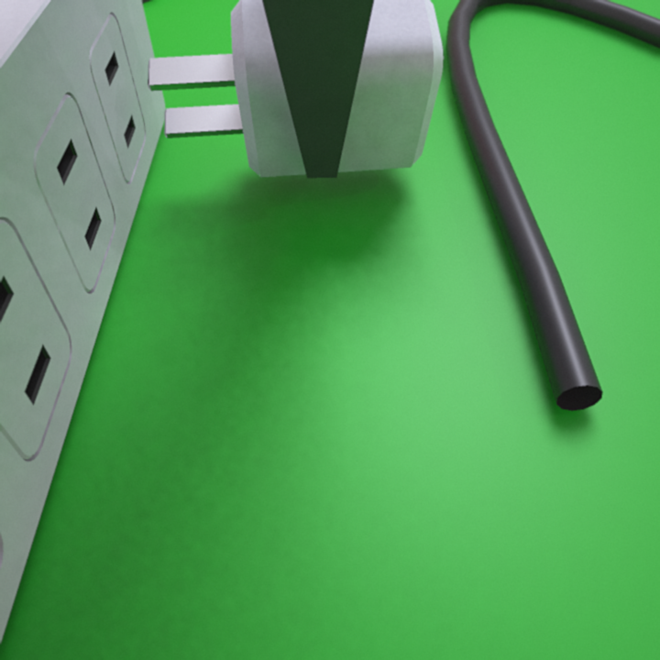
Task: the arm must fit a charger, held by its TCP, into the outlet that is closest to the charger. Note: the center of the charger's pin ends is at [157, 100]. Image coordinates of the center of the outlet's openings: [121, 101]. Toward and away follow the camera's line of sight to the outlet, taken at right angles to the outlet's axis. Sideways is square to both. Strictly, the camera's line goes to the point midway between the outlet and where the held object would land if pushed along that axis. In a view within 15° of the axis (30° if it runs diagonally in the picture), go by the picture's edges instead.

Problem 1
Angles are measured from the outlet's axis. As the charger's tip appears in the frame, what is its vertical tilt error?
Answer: Tip tilted down

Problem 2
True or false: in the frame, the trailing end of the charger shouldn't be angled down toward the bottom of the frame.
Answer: False

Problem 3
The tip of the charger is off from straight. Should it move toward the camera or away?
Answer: away

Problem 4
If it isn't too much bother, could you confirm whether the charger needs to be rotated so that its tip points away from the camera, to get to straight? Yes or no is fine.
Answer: Yes

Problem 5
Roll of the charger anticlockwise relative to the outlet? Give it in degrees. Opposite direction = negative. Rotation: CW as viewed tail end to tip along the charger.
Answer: 19

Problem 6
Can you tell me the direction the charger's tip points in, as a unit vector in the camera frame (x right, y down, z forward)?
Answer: [-1.00, 0.08, -0.05]

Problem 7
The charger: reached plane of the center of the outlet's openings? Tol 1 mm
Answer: No

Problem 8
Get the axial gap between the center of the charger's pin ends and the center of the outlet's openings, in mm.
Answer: 6.8 mm

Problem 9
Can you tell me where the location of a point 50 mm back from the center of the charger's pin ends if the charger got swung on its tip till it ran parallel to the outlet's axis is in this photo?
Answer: [417, 96]

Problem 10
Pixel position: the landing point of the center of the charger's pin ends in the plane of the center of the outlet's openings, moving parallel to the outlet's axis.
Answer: [121, 101]
